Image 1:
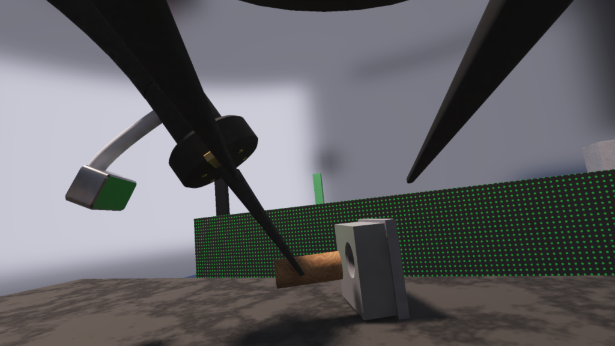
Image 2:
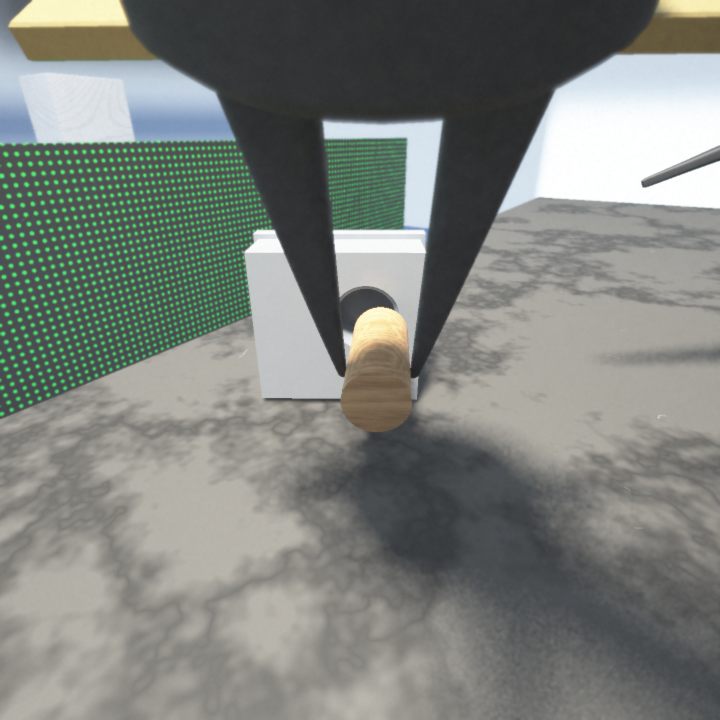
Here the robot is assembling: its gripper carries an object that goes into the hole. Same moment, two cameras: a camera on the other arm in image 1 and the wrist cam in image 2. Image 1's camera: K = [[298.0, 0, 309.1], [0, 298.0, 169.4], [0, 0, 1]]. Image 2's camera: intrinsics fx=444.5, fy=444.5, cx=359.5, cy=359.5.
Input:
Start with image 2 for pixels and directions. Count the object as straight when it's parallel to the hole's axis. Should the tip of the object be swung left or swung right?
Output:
It should be swung left.
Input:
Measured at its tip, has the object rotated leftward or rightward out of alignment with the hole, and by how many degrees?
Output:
Rightward, 2°
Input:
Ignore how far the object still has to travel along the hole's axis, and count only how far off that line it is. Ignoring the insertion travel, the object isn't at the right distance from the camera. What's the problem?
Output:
It's too far from the camera.
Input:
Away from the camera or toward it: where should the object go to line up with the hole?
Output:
Toward it
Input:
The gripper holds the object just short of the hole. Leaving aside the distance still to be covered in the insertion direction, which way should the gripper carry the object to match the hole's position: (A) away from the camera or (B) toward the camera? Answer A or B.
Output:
B
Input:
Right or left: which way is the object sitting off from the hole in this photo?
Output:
right
